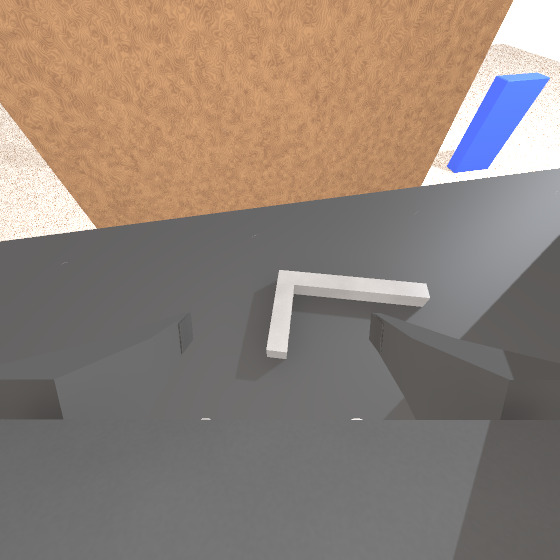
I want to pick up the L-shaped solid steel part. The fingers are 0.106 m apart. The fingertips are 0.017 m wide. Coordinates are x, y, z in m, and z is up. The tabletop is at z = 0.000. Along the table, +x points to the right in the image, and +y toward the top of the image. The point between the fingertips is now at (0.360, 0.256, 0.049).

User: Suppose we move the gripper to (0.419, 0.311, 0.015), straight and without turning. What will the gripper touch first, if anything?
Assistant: The L-shaped solid steel part

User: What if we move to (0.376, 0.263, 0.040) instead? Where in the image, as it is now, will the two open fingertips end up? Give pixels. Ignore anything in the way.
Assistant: (223, 322) and (388, 322)

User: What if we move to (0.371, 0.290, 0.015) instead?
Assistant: (228, 305) and (362, 305)

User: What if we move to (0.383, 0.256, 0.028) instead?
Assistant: (236, 340) and (396, 340)
